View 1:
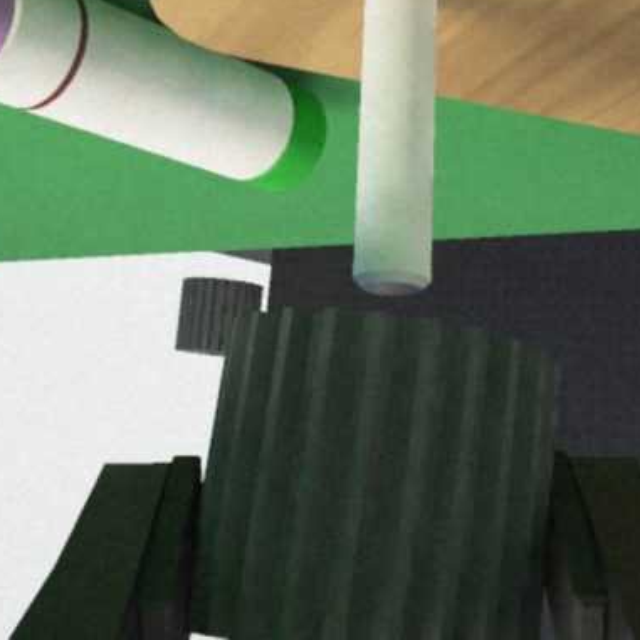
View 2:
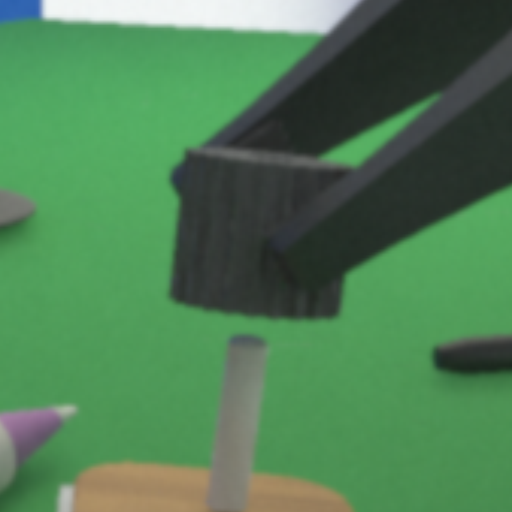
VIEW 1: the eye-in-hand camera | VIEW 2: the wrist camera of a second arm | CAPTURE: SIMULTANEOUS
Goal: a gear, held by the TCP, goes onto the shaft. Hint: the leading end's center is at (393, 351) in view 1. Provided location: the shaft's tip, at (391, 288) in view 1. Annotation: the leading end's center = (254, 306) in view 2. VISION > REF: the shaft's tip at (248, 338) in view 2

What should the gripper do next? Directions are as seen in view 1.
Tilt the gear's back end 5 degrees right, pivoting on its leading end. Then slide it straight on.

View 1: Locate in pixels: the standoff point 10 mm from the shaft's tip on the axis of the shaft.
(387, 408)

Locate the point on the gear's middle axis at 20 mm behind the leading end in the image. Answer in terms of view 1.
(362, 605)

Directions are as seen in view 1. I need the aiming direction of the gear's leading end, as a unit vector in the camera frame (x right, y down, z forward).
[0.14, -0.93, 0.35]

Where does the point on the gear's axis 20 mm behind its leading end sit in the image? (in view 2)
(268, 181)

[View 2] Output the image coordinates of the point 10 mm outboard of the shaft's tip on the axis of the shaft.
(256, 277)

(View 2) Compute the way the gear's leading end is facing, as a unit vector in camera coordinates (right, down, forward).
[-0.11, 0.99, 0.05]

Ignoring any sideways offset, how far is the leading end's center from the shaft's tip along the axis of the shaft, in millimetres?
5 mm

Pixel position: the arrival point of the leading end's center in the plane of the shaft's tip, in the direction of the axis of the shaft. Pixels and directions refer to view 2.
(250, 338)

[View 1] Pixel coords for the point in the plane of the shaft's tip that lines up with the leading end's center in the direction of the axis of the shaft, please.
(395, 288)
